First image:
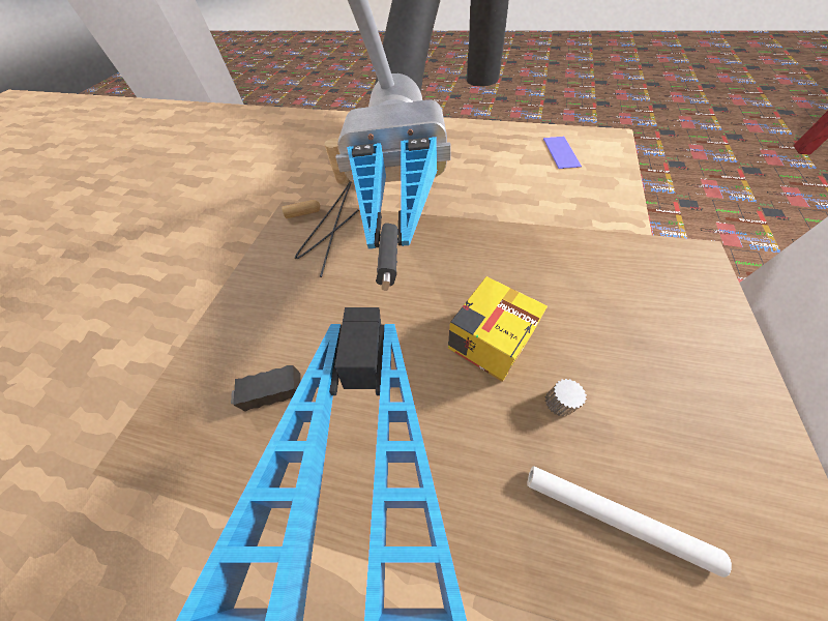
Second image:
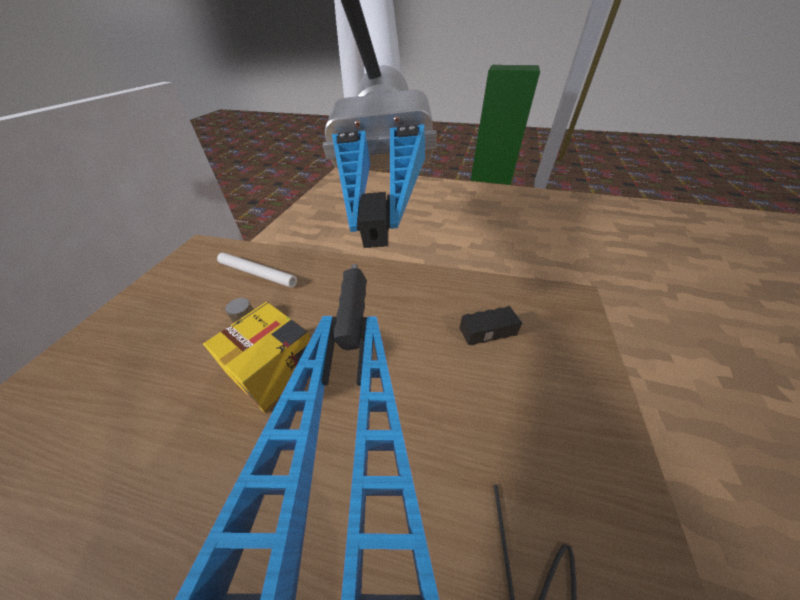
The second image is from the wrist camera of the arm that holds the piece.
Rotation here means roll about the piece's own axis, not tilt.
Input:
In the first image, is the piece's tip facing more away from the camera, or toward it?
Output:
Toward

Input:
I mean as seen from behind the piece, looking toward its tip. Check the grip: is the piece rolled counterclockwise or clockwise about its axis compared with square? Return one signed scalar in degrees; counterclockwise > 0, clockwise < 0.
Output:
19.3

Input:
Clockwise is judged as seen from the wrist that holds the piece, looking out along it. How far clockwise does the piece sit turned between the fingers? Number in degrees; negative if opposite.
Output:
-19.3

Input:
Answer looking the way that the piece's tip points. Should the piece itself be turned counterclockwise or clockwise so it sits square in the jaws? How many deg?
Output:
19.3° clockwise
